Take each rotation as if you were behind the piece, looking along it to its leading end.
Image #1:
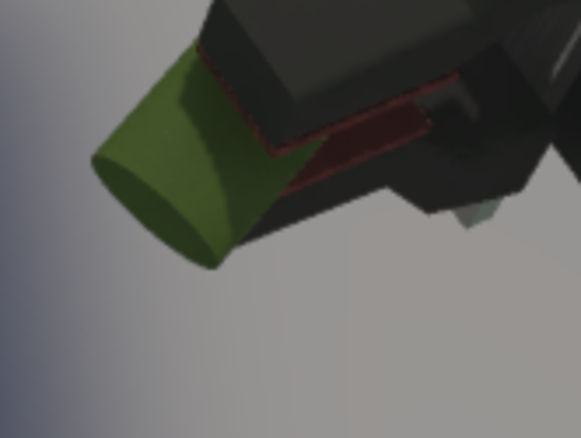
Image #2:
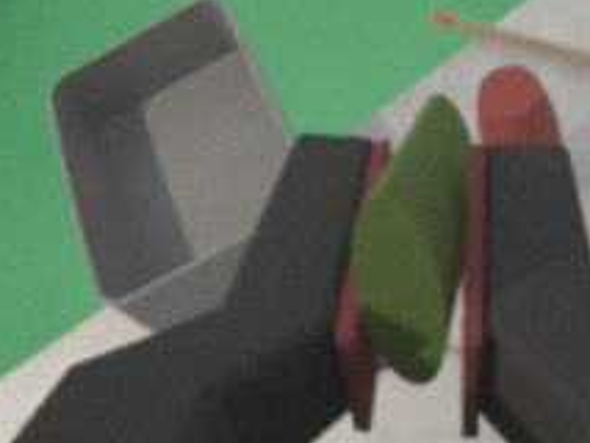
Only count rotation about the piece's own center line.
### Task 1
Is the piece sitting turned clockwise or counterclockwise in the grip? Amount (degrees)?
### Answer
Counterclockwise, 11.0°

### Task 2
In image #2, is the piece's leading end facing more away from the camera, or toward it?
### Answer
Away
